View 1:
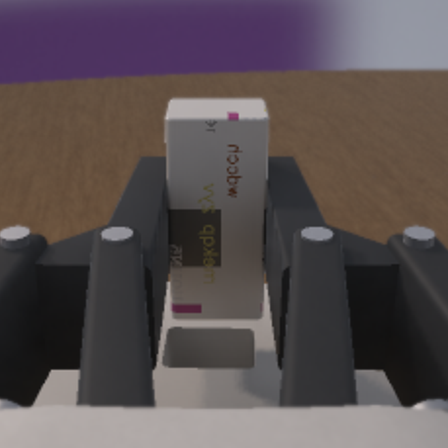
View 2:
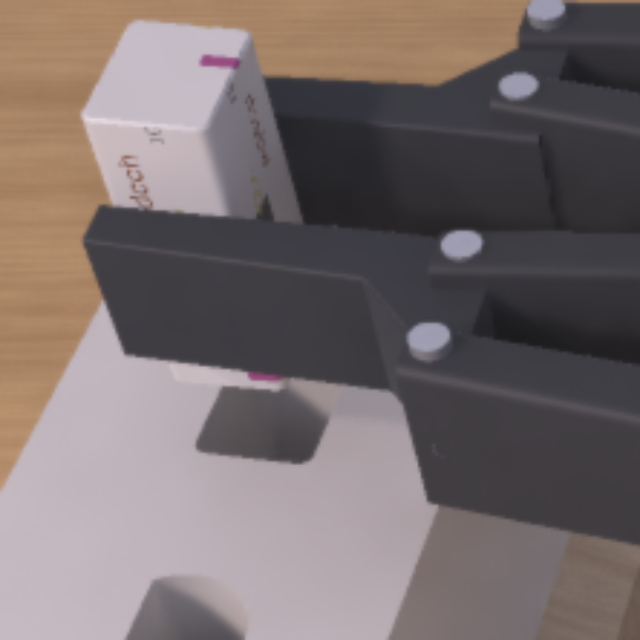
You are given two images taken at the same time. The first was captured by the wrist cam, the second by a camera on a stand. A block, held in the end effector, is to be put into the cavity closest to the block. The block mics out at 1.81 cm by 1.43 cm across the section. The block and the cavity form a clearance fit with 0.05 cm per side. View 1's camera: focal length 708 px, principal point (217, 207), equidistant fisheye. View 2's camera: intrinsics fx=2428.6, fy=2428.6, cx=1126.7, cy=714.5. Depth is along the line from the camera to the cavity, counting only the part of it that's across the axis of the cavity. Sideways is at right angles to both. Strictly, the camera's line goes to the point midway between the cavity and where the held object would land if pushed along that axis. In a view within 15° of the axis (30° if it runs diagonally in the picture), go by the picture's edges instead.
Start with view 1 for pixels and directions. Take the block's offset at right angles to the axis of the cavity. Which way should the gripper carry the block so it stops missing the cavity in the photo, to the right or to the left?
It should carry it to the left.
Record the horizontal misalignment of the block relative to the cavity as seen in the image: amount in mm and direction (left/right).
1.6 mm right
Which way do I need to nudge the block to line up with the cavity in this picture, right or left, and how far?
Left, 1.6 mm
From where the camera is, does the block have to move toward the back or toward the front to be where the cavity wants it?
front
